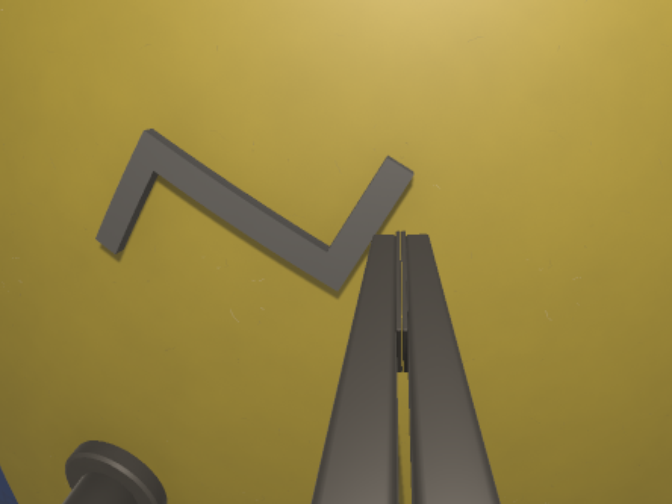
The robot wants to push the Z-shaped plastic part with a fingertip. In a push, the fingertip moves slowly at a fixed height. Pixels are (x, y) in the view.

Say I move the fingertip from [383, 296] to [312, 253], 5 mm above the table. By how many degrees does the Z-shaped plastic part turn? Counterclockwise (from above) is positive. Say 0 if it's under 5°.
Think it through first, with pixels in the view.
In the view, it goes mostly left.
The center of mass is at [239, 209].
The push's line passes through the center of mass.
Pushing left, through the center of mass, slides it with almost no turn.
Answer: 0
